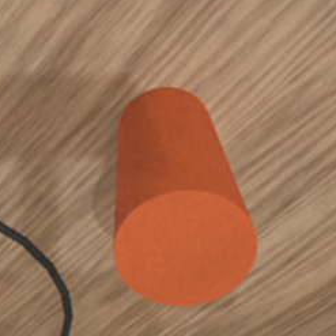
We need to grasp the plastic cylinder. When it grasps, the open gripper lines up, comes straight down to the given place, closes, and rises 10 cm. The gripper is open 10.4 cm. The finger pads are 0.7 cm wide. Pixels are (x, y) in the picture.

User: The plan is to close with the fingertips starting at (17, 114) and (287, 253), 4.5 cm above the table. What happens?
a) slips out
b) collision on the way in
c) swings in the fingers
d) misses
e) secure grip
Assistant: e
